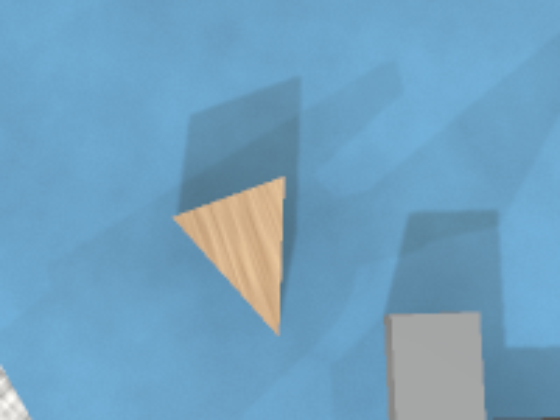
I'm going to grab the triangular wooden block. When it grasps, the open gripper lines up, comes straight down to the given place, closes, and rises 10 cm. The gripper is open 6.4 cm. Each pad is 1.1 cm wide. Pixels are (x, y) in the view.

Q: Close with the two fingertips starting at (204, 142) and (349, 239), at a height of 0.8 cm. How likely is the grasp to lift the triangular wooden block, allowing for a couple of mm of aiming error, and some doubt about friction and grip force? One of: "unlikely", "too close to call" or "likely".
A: too close to call
